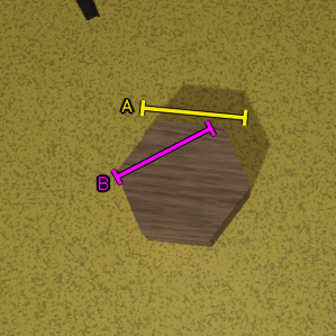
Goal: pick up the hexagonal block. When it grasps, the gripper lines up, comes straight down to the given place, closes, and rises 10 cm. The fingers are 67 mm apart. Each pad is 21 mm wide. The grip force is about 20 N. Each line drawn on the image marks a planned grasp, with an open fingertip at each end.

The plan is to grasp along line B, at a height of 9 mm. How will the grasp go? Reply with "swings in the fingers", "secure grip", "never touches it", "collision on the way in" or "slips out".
collision on the way in
